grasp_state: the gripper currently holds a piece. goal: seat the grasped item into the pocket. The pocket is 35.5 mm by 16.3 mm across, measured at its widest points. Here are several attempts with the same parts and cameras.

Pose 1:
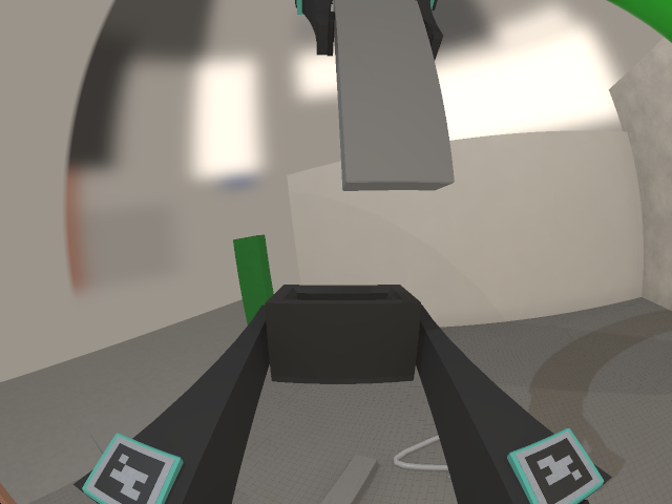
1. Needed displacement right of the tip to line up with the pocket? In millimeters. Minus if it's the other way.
-18.5
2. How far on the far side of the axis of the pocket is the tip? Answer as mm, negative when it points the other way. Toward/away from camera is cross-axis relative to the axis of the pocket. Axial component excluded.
-5.3
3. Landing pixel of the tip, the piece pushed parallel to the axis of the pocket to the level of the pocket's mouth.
(395, 297)
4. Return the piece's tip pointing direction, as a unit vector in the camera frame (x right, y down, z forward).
[0.05, 1.00, 0.06]

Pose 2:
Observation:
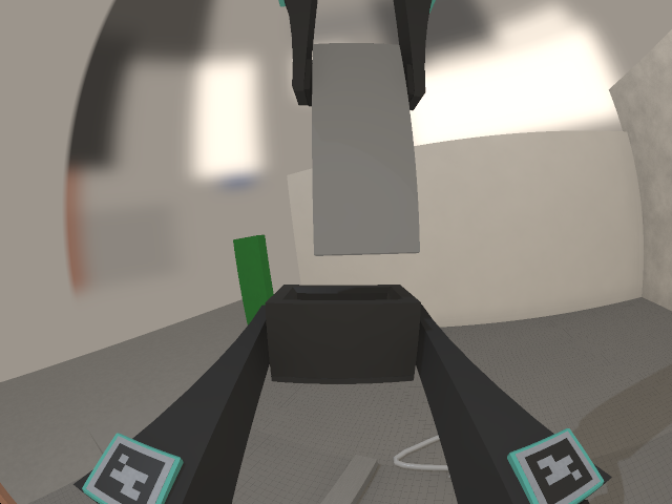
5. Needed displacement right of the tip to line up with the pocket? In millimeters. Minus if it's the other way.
-8.1
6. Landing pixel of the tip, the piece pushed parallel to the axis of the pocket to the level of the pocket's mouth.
(365, 293)
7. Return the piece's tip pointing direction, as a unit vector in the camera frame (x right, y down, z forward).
[0.03, 1.00, 0.03]

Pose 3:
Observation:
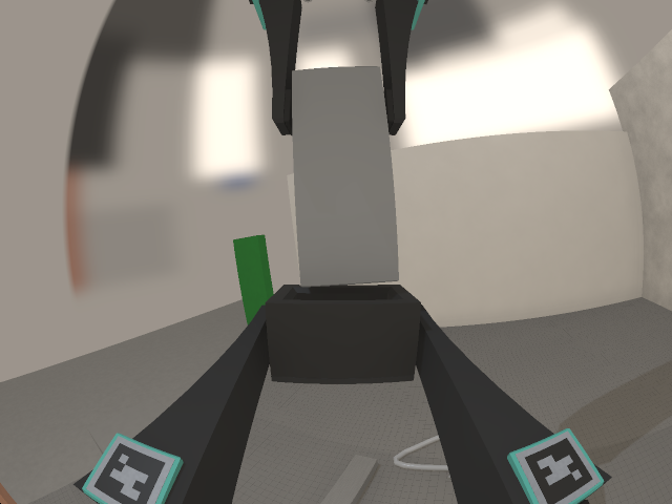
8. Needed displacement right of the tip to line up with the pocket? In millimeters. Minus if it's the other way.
-2.4
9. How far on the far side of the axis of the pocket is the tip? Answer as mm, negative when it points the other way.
6.3
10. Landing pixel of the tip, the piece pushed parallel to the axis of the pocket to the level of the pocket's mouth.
(349, 289)
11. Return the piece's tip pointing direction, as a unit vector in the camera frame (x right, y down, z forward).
[0.06, 1.00, 0.07]

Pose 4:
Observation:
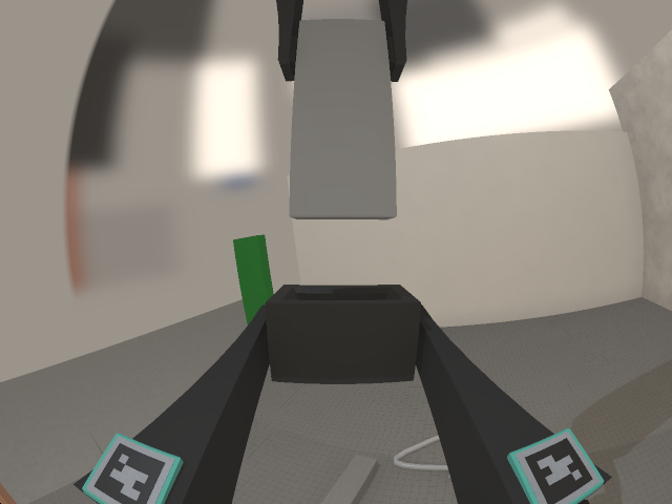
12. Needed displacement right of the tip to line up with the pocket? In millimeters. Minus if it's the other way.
0.0
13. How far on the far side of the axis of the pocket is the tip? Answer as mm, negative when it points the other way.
0.0
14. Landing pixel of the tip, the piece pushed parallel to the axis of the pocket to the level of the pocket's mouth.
(342, 293)
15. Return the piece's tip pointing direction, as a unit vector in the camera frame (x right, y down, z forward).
[0.00, 1.00, 0.07]

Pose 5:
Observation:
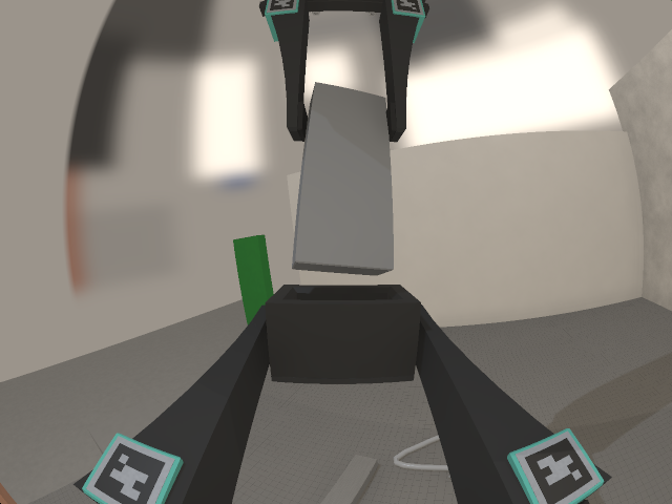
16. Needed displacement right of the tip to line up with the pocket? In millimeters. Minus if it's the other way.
0.6
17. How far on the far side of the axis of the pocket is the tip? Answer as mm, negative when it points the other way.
2.9
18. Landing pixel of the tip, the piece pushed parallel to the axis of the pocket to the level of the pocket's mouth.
(341, 291)
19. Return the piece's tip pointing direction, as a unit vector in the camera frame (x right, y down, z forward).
[-0.04, 0.97, -0.23]
